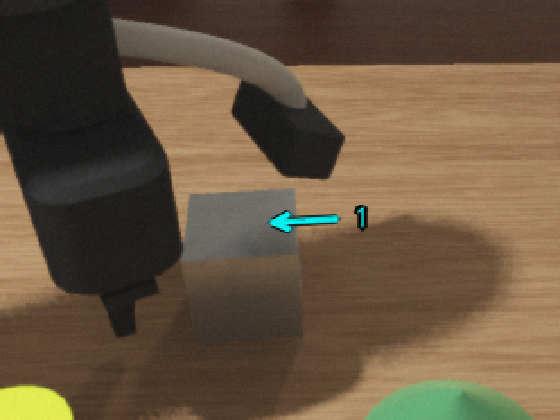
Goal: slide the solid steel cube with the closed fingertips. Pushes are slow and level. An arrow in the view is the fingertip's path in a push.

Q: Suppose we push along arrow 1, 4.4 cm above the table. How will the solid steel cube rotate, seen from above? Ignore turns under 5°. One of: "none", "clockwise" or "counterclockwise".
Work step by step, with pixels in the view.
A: The push goes from [336, 218] to [273, 222].
In the view, it goes mostly left.
The center of mass is at [246, 264]. Projected to the push's height, it's at [242, 236].
The push's line passes above the center of mass.
Pushing left, above the center of mass, turns it counterclockwise.
Answer: counterclockwise
